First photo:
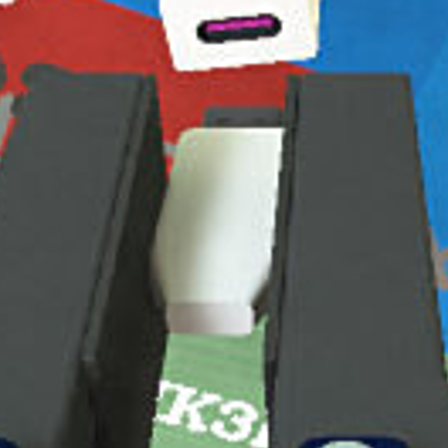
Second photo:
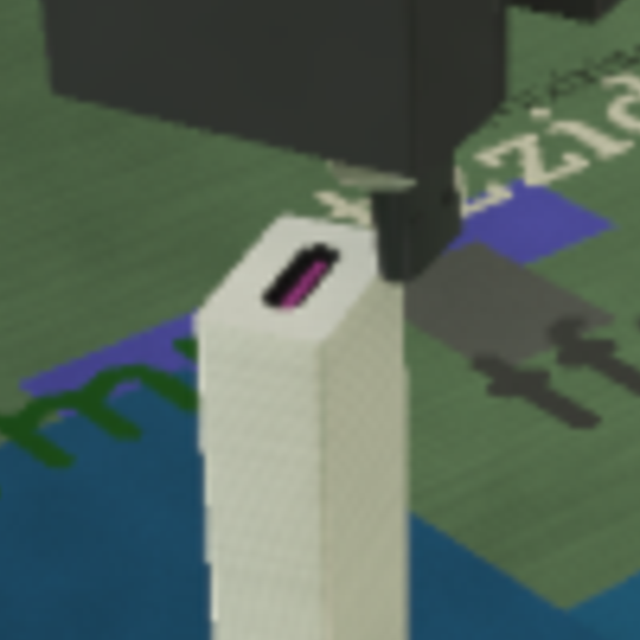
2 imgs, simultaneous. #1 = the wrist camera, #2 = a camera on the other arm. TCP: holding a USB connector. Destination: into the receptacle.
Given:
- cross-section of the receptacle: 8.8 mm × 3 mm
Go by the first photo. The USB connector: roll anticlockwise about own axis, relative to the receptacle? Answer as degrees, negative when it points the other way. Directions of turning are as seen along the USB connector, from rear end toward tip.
-7.2

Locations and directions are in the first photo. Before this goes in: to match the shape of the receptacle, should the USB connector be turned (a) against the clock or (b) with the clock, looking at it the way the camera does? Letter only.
a

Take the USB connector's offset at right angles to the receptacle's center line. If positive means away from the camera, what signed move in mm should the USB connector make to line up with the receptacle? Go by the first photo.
-8.2 mm

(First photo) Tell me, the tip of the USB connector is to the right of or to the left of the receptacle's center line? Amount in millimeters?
right, 1.8 mm

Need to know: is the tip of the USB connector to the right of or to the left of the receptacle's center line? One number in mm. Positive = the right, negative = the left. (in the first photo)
1.8

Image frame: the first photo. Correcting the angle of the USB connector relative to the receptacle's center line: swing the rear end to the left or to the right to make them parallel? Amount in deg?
right, 1.4 deg

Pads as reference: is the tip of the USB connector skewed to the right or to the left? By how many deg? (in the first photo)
right, 0.2 deg

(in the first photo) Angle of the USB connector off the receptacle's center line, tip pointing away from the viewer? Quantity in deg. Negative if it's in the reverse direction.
7.0

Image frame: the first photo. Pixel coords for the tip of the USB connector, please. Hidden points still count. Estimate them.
[245, 115]

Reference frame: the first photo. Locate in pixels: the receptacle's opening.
[238, 29]

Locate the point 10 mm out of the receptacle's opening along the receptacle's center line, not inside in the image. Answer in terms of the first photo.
[230, 86]

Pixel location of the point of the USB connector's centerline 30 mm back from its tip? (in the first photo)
[214, 289]

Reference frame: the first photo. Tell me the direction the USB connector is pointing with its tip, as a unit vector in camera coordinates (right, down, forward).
[0.00, -0.48, 0.87]

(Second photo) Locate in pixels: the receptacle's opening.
[301, 276]

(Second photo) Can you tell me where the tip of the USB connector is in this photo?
[422, 256]

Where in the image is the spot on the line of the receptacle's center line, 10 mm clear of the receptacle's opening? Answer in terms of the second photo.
[296, 131]

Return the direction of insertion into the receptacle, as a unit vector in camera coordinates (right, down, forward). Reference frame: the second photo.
[0.01, 0.80, 0.60]

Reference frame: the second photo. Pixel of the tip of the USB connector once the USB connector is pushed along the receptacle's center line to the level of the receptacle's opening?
[422, 303]

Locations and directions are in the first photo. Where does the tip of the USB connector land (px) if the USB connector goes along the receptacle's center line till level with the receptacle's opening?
[247, 97]

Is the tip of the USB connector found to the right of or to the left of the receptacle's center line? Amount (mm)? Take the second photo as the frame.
right, 7.5 mm

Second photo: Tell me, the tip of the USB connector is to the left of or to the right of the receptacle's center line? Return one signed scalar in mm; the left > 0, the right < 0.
-7.5
